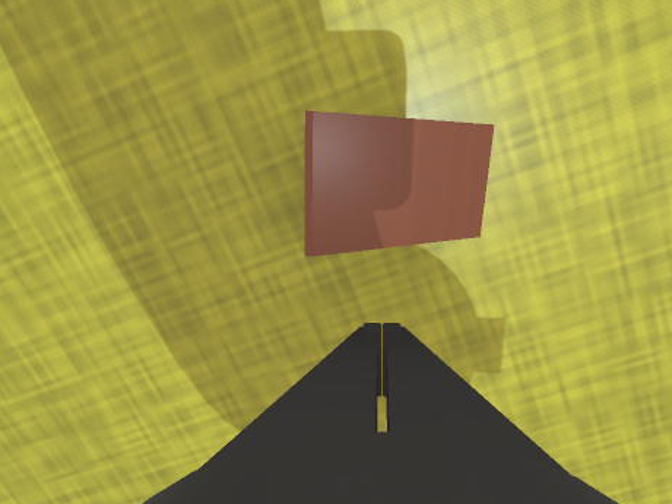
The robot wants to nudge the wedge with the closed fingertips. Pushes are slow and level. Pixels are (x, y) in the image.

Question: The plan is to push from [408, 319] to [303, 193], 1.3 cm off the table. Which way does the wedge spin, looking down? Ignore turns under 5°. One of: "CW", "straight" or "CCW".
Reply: CW
